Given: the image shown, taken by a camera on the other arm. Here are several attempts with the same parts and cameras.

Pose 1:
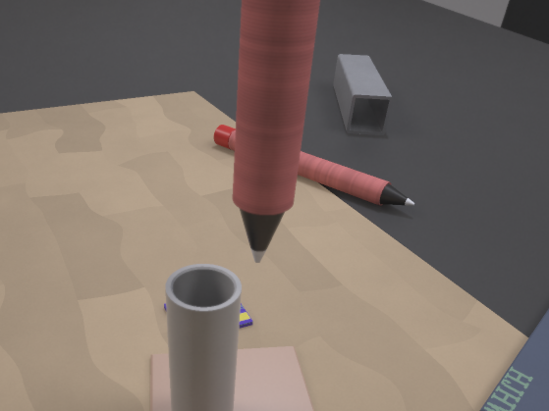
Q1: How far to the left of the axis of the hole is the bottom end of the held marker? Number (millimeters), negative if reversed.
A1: -13.9
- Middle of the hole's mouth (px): [203, 285]
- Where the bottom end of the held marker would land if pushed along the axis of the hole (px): [255, 285]
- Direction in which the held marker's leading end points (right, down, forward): [-0.03, 0.80, 0.60]
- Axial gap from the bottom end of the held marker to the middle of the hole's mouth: 8.0 mm

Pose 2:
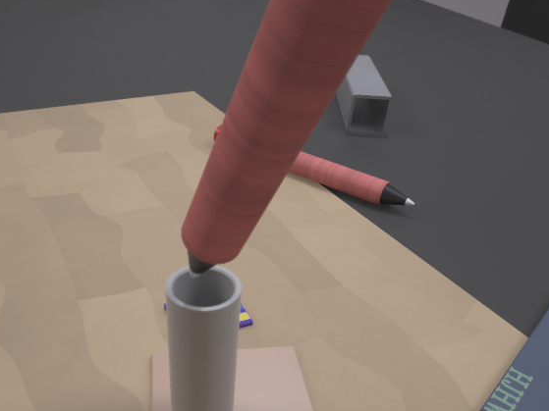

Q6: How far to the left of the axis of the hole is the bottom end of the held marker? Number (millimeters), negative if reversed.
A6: 2.8
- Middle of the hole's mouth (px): [203, 285]
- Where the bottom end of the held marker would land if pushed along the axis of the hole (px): [193, 289]
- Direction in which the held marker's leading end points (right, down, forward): [-0.29, 0.49, 0.82]
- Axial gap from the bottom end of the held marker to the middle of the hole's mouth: 4.7 mm

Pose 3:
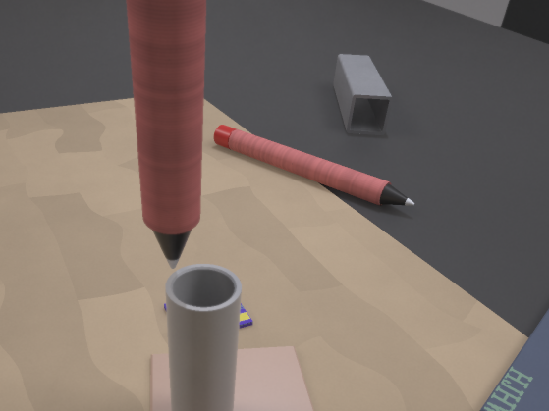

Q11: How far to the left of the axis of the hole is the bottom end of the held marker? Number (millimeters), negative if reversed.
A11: 8.3
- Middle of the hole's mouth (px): [203, 285]
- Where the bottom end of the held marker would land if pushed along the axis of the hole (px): [173, 267]
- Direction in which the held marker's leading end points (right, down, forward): [-0.06, 0.70, 0.71]
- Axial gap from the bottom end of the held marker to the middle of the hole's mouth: 0.3 mm

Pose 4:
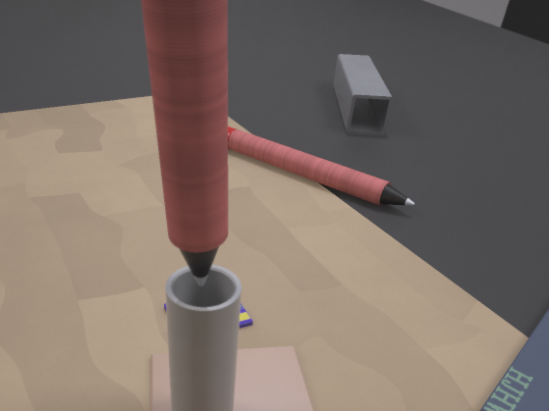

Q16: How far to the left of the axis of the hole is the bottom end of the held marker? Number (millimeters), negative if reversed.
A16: 0.6
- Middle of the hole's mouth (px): [203, 285]
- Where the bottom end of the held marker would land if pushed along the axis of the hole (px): [201, 284]
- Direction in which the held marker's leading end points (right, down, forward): [0.01, 0.71, 0.70]
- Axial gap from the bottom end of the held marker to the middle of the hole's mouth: 0.3 mm

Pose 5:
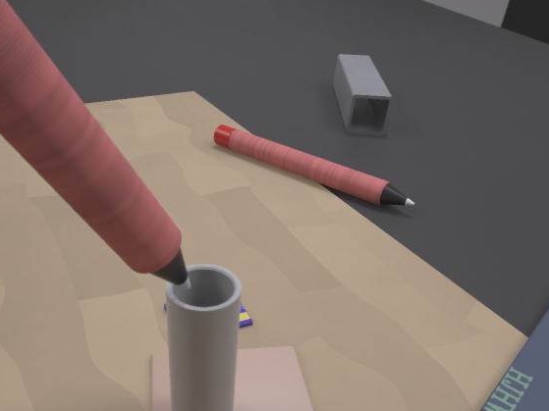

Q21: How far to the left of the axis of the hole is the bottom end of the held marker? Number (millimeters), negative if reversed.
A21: 4.1
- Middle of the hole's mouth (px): [203, 285]
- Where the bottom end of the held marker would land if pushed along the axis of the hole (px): [188, 291]
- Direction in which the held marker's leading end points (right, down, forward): [0.39, 0.53, 0.75]
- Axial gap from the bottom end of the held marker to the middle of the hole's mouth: 1.4 mm

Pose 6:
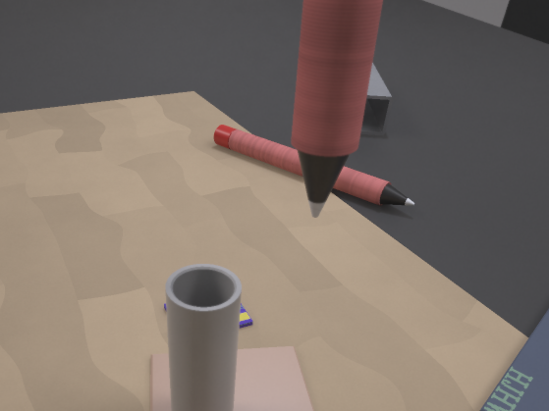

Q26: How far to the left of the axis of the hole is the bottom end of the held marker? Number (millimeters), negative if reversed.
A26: -26.7
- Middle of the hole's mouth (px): [203, 285]
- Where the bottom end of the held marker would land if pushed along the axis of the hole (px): [303, 289]
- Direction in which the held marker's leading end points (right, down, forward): [-0.01, 0.81, 0.58]
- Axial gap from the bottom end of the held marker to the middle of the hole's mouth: 22.7 mm

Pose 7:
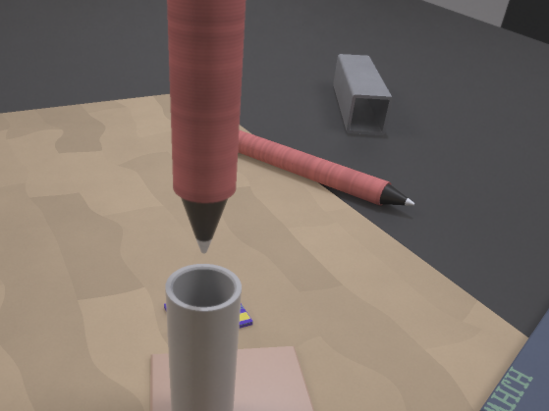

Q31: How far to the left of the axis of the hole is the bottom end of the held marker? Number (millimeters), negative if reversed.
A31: 0.0
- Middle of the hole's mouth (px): [203, 285]
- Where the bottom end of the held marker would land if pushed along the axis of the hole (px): [203, 285]
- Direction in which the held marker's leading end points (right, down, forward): [-0.03, 0.80, 0.60]
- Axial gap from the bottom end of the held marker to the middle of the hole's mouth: 11.1 mm

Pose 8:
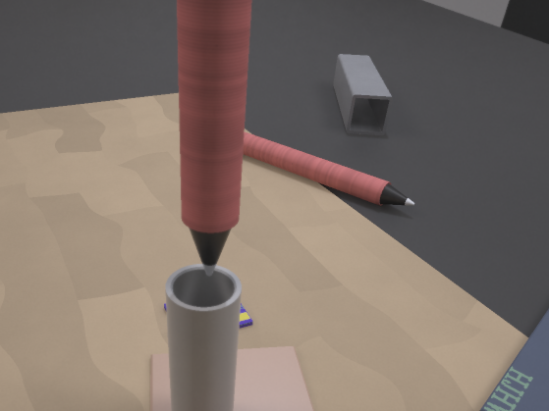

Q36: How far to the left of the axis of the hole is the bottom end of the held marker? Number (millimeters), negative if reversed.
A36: -1.5
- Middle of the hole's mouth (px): [203, 285]
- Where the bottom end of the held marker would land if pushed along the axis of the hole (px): [209, 274]
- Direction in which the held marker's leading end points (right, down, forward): [-0.03, 0.80, 0.60]
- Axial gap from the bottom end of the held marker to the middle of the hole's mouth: 0.2 mm
